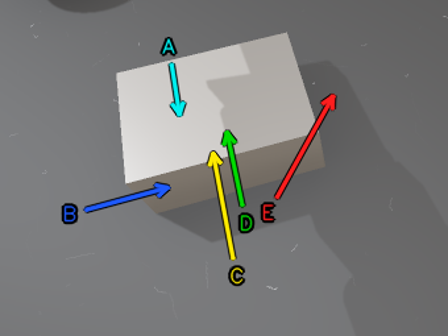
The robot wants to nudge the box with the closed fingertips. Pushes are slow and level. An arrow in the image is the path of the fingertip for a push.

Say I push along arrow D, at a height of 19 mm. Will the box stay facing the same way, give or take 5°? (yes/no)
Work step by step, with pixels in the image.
The push goes from [242, 205] to [227, 132].
In the image, it goes mostly up.
The center of mass is at [223, 120].
The push's line passes through the center of mass.
Pushing up, through the center of mass, slides it with almost no turn.
Answer: yes
